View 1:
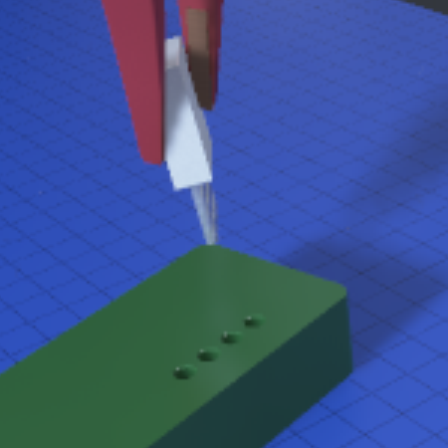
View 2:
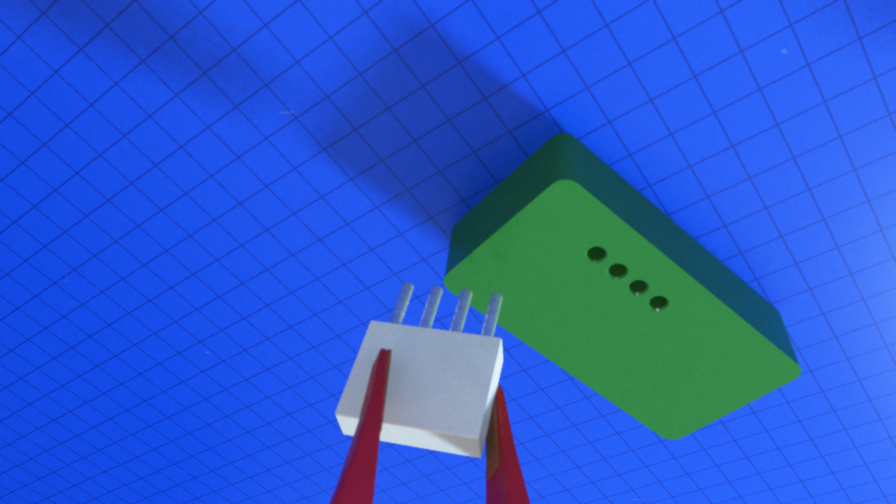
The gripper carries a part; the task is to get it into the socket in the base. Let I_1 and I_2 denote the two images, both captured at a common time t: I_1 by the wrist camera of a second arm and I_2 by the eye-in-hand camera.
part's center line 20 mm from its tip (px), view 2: [432, 353]
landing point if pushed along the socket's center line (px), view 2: [454, 275]
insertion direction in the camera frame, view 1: [0.08, 0.77, 0.64]
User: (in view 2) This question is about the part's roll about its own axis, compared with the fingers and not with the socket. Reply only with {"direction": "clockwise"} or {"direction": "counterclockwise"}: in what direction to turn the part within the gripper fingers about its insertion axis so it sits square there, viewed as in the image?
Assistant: {"direction": "clockwise"}
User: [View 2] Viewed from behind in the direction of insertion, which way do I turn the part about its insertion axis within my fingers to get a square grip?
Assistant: Clockwise
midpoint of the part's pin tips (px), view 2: [451, 291]
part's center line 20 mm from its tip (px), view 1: [189, 149]
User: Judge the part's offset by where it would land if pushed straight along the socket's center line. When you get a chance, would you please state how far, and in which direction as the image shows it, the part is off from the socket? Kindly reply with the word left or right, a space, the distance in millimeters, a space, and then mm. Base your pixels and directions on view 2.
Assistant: left 45.9 mm
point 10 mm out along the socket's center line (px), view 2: [631, 305]
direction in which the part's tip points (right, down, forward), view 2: [0.23, -0.72, 0.66]
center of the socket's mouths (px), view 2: [627, 279]
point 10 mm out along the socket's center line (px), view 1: [214, 308]
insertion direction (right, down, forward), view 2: [0.10, -0.62, 0.77]
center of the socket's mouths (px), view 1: [220, 345]
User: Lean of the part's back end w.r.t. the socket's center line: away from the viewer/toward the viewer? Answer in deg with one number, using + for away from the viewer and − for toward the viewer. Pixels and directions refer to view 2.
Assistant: 8
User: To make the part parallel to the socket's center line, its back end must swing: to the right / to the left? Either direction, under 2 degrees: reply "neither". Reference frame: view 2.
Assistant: right
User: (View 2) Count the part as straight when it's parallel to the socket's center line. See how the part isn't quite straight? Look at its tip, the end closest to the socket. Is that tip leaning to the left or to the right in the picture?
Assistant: Right
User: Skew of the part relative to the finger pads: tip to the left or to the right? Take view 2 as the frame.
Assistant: right
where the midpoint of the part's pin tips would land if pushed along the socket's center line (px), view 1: [216, 248]
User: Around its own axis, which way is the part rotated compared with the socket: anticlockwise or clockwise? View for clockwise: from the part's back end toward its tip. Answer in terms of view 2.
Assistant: anticlockwise
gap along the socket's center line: 6.6 mm
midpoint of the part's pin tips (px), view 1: [212, 225]
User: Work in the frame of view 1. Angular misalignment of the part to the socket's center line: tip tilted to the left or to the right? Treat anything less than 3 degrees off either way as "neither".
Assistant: right
